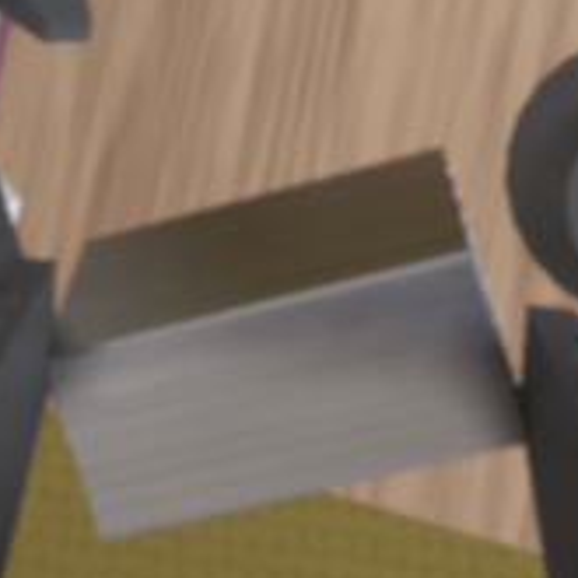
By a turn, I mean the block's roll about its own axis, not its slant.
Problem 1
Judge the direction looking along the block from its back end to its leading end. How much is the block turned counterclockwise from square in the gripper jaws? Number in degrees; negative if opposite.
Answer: 20.1
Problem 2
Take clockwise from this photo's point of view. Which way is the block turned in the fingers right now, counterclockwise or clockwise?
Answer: counterclockwise
